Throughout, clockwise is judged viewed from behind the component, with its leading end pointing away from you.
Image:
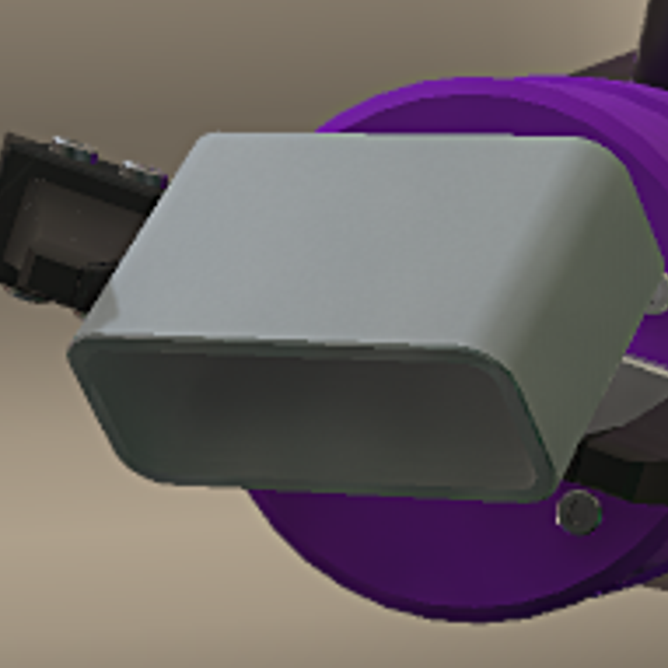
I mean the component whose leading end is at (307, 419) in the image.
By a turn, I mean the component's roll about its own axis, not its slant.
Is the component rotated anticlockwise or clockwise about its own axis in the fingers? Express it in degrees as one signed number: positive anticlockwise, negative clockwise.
-24
